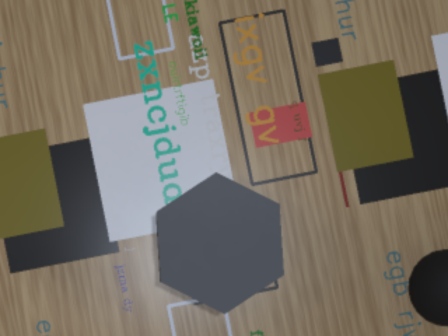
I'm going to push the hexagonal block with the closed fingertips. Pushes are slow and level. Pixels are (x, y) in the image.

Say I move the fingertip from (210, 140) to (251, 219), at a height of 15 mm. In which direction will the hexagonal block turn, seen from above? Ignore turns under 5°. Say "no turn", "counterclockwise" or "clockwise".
clockwise
